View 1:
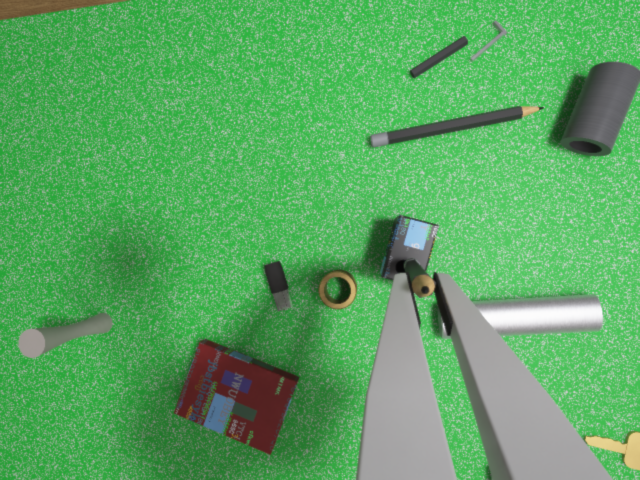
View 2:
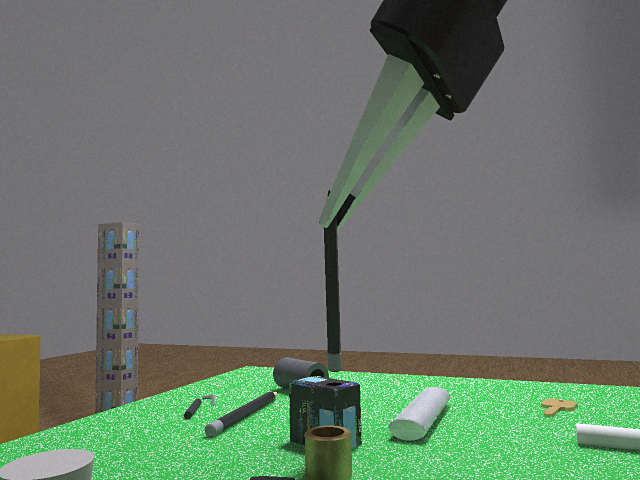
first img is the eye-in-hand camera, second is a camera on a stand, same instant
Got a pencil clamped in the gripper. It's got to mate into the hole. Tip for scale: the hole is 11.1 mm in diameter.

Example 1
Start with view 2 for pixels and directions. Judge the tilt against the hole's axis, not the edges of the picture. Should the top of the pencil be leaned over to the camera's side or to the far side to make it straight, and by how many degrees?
To the far side, 5 degrees.
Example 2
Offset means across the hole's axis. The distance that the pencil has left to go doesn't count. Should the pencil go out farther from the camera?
No
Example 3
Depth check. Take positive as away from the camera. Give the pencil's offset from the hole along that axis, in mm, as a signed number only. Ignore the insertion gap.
+5.1
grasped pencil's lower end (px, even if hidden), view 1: (411, 265)
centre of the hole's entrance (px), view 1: (403, 267)
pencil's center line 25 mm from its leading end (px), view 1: (413, 268)
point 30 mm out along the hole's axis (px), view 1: (407, 269)
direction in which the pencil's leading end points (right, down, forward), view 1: [0.18, -0.01, 0.98]
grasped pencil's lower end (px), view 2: (334, 370)
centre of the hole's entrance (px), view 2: (334, 384)
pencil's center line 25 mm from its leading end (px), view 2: (333, 337)
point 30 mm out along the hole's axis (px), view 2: (333, 342)
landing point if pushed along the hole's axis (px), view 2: (335, 382)
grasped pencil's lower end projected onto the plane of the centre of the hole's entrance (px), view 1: (410, 265)
